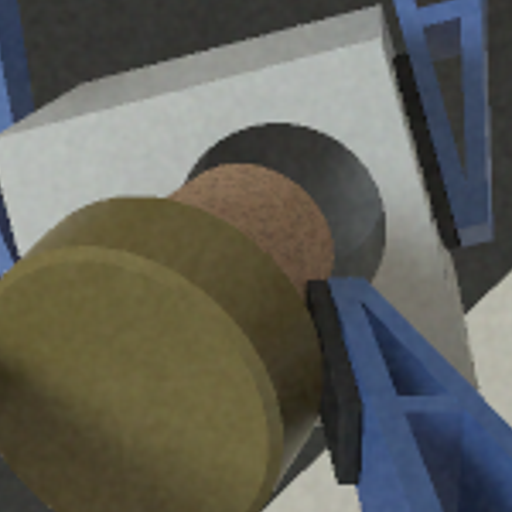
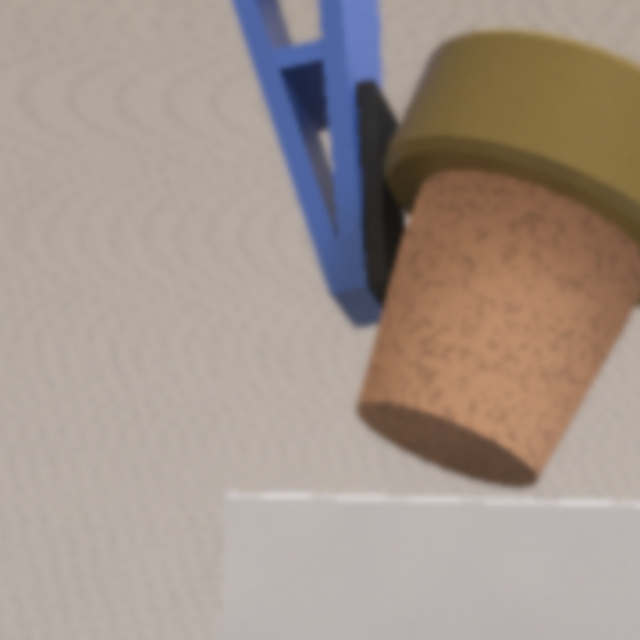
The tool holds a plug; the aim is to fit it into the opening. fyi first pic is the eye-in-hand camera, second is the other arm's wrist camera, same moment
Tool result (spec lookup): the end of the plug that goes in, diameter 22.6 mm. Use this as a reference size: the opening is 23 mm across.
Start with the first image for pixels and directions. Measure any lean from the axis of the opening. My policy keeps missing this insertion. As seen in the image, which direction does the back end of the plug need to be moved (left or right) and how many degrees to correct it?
Right, 16.9 degrees

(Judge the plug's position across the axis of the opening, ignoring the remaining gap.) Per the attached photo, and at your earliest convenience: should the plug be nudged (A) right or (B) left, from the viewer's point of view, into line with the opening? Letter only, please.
A

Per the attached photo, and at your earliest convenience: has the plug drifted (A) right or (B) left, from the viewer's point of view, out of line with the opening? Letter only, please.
B

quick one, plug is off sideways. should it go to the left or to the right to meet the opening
to the right

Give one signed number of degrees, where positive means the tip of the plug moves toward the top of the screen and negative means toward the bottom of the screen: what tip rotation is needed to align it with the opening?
-16.5

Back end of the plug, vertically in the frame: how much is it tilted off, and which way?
16.5°, down

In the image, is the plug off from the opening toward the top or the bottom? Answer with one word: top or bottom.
bottom

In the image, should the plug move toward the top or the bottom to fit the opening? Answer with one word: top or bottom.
top
